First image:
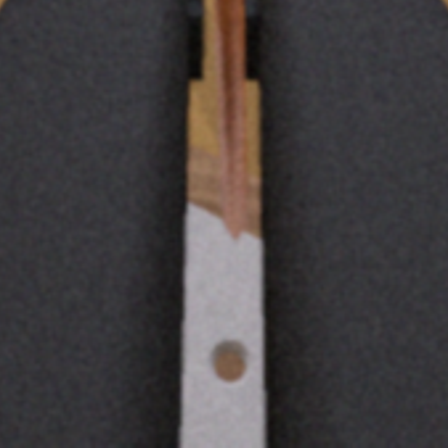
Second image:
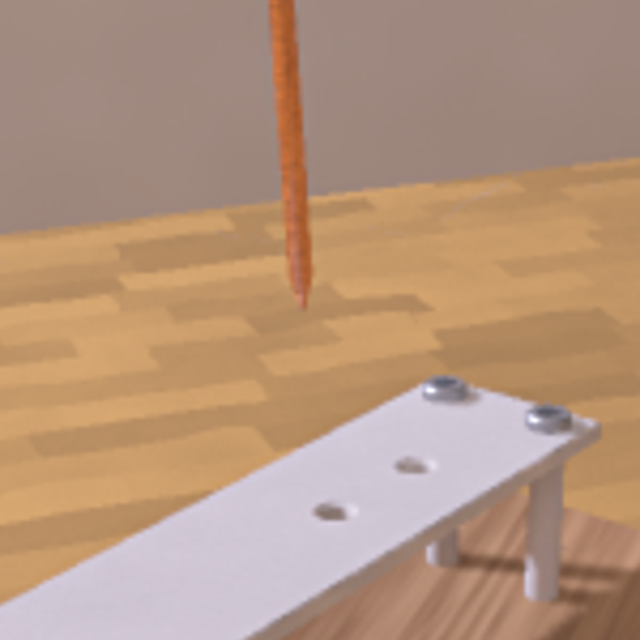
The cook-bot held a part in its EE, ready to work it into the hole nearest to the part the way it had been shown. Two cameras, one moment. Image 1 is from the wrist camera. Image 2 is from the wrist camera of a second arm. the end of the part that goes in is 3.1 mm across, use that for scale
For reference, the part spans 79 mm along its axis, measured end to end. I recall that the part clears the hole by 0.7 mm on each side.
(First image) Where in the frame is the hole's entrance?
(230, 362)

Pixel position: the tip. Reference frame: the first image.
(236, 239)

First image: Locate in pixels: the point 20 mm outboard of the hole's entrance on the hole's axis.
(230, 297)

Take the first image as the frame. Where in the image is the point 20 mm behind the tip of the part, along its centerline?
(233, 148)

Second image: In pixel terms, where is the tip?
(303, 310)

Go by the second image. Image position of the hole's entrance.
(335, 511)

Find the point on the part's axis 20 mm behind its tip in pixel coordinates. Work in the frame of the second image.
(292, 153)

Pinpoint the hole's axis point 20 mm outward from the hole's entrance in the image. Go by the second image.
(332, 368)

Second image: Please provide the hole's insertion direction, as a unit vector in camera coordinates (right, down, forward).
[0.03, 0.88, 0.47]

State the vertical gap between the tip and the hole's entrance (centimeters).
2.7 cm

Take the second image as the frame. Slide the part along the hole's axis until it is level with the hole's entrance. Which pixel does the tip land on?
(308, 507)

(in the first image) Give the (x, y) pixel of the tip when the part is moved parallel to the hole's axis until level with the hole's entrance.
(234, 333)

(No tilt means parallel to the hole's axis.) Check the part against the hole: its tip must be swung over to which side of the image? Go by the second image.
Left

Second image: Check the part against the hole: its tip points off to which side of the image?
Right

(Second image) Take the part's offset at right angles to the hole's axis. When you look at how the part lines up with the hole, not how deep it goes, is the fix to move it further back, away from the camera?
No

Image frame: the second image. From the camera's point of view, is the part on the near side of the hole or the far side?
The far side.

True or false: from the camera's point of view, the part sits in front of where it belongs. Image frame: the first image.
False

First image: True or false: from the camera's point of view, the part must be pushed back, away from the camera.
False
